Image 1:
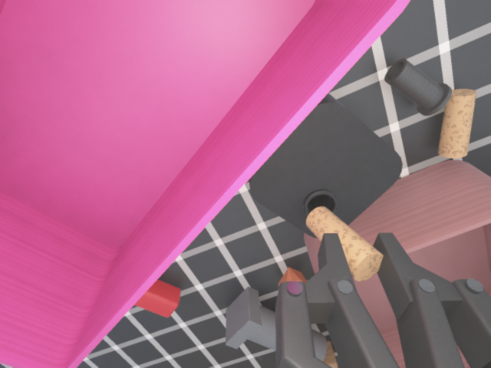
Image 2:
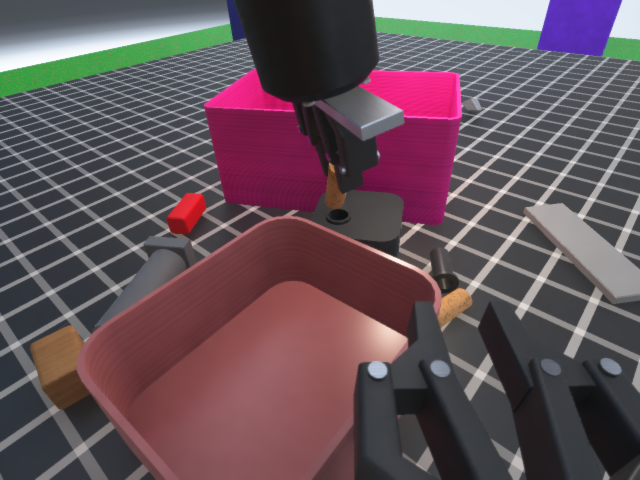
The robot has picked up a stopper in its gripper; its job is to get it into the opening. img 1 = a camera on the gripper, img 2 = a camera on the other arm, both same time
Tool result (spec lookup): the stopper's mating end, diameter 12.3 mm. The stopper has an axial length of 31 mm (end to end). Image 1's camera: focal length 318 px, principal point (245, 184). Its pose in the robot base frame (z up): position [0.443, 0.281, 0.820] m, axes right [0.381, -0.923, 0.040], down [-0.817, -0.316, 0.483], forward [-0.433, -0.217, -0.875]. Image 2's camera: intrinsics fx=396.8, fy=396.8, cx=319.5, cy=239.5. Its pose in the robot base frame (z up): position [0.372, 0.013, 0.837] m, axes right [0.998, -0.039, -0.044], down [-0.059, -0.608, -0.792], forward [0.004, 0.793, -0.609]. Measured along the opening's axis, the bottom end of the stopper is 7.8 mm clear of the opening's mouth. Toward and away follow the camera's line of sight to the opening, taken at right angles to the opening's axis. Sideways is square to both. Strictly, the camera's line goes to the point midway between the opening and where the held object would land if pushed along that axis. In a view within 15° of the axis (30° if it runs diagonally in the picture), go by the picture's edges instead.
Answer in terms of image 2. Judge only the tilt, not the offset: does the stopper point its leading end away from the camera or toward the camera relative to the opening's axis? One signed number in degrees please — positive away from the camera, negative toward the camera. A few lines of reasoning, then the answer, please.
If it were straight, the stopper would be seen about 58° from end-on
It's seen about 39° from end-on
Its rear end leans 58 - 39 = 19° toward the camera, so its leading end points away from the camera
=> 19

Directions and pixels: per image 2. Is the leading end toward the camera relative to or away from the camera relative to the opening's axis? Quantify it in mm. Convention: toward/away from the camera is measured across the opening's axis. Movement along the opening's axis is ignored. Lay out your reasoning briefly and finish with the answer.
Image 2: leading end at (334, 201), opening at (338, 214)
Image 1: leading end at (317, 217), opening at (321, 206)
Let g be the gap along the axis, d the offset away from image 2's camera, and s the offset to the right in image 2
s ≈ -2.2 mm
In image 2 it looks 8.0 mm out along the axis: 0.83 g + 0.56 d = 8.0
In image 1 it looks 3.9 mm out along the axis: 0.59 g - 0.64 d - 0.49 s = 3.9
Solving: g = 7.8 mm, d = 2.8 mm
=> away, 2.8 mm

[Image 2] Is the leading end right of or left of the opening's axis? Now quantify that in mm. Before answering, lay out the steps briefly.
Leading end at (334, 201), opening at (338, 214)
Gap along the axis ≈ 7.8 mm
Pushed straight in, it lands at (334, 212)
Its miss has a component of 3.6 px left
Scale that way ≈ 1.62 px/mm
Offset = 3.6 / 1.62 = 2.2 mm
=> left, 2.2 mm

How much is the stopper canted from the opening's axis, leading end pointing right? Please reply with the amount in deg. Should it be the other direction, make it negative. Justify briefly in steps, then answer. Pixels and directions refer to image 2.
Leading end at (334, 201)
10 mm back along its center line: (336, 191)
If it were straight, that would be at (334, 187)
The difference has a component of 2.2 px right
At about 1.7 px/mm, that's 2.2 / 1.7 = 1.3 mm
Its rear end leans asin(1.3 / 10) = 7° that way, so its leading end points left
=> -7

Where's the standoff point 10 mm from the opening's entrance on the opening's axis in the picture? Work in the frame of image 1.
(327, 219)

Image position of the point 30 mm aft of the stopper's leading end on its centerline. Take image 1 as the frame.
(366, 264)

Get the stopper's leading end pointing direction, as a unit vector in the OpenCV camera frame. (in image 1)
[-0.40, -0.47, 0.79]

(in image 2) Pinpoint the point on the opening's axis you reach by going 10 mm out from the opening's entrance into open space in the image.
(338, 200)

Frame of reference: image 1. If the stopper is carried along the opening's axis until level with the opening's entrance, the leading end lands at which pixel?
(313, 208)

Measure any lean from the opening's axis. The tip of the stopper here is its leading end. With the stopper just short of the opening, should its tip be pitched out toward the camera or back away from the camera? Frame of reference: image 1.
Back away from the camera
